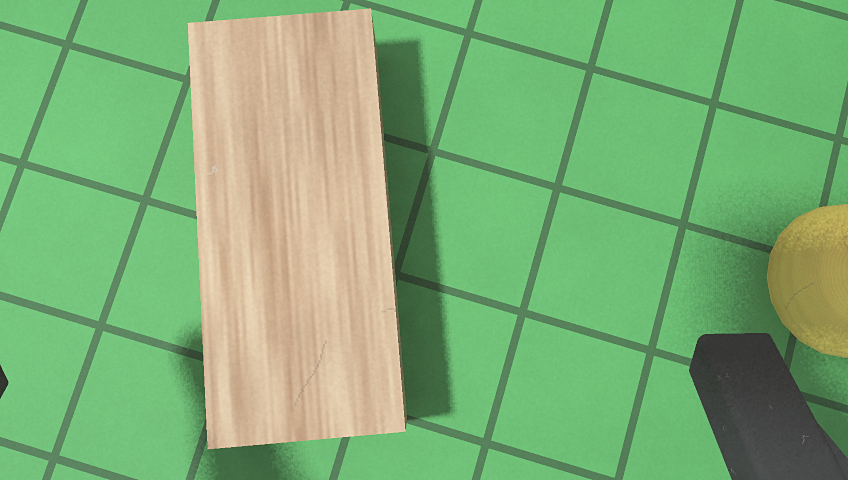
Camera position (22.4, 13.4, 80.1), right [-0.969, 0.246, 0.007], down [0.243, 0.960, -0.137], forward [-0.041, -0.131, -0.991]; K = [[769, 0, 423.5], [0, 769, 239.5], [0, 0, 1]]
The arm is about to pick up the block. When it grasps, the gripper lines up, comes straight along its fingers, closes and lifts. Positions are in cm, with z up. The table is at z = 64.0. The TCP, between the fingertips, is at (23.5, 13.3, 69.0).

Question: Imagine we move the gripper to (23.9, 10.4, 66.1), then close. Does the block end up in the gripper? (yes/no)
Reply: yes

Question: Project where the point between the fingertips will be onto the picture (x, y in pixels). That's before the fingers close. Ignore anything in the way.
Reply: (302, 210)

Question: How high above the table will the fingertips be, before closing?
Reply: 2.1 cm

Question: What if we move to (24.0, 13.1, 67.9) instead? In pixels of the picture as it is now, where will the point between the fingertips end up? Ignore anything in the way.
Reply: (317, 351)

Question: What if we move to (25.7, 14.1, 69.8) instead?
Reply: (191, 457)
